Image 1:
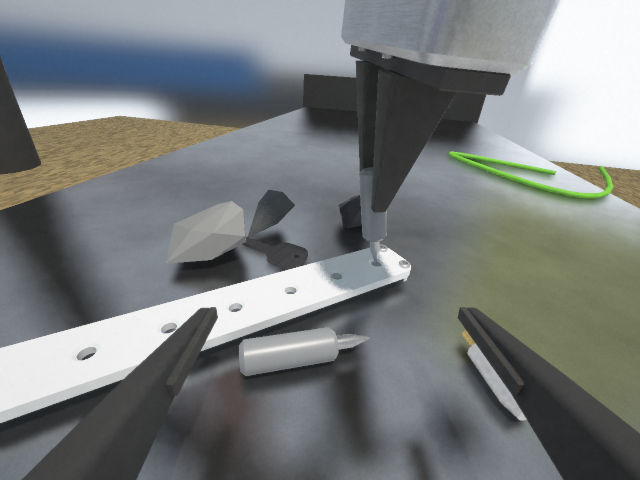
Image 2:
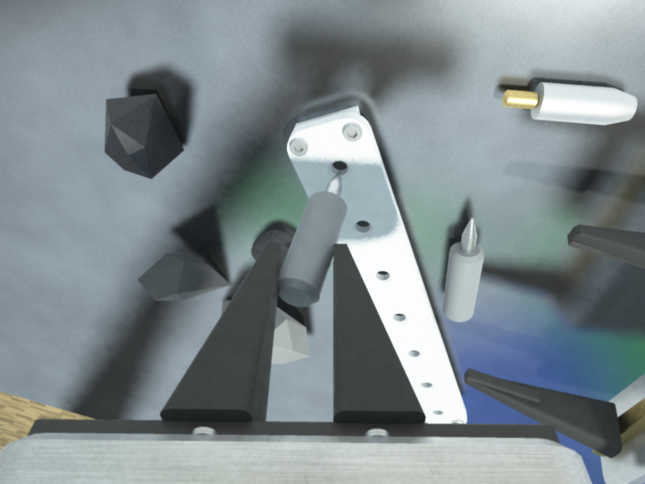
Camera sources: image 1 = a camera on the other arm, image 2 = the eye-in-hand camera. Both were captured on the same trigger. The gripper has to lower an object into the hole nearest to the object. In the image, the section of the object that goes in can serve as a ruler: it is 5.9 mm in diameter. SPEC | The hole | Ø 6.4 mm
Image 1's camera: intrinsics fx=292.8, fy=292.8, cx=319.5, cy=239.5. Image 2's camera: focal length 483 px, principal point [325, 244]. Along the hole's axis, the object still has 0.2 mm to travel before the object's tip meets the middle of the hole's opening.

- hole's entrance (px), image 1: [376, 262]
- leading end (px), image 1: [375, 262]
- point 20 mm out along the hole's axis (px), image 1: [381, 234]
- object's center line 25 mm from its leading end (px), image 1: [374, 225]
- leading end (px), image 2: [340, 171]
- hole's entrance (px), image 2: [339, 170]
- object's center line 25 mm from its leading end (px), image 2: [323, 219]
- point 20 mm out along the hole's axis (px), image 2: [333, 201]
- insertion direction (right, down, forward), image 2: [0.12, -0.66, 0.74]
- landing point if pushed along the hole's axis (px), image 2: [340, 171]
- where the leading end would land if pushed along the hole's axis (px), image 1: [375, 262]
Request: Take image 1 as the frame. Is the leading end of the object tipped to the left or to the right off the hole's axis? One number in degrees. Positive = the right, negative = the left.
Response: 11
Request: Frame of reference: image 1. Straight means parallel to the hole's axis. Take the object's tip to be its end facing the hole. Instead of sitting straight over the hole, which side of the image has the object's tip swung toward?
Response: Right
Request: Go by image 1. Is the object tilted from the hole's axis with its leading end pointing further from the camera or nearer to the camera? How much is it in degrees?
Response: nearer, 3°
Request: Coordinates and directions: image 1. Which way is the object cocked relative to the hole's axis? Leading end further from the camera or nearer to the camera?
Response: nearer
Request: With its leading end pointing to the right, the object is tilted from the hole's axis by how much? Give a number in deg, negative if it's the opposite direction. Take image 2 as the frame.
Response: 6
